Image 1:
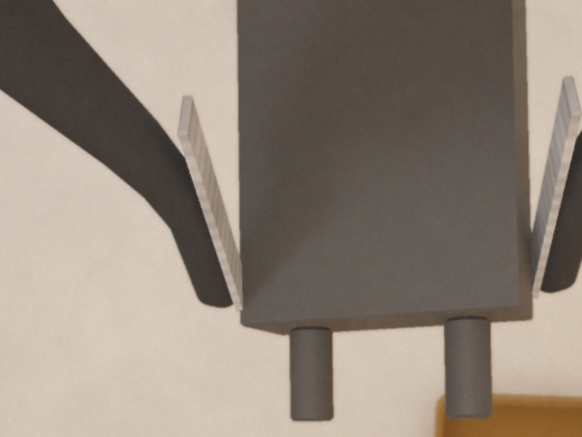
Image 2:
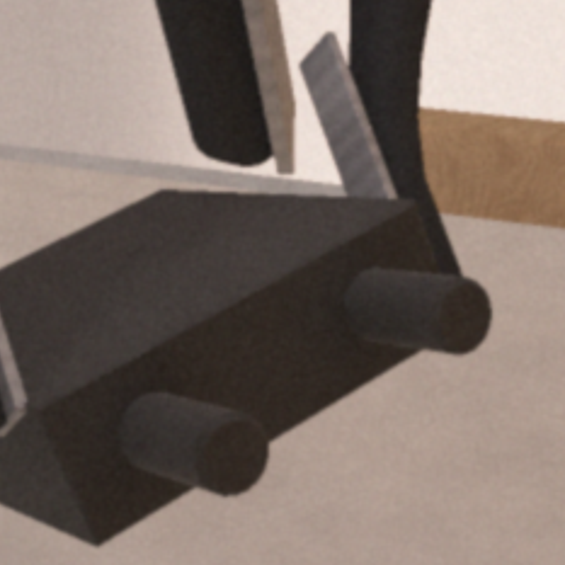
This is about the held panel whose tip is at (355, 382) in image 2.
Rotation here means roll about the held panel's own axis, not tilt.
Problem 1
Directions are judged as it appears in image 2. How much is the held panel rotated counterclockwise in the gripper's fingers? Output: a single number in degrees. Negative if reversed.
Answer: 18.4
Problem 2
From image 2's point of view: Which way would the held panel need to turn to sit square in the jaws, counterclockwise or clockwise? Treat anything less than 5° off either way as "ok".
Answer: Clockwise
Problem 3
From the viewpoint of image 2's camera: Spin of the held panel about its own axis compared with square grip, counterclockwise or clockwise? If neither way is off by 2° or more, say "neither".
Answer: Counterclockwise
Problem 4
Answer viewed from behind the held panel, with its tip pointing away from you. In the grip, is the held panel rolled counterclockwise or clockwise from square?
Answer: Clockwise
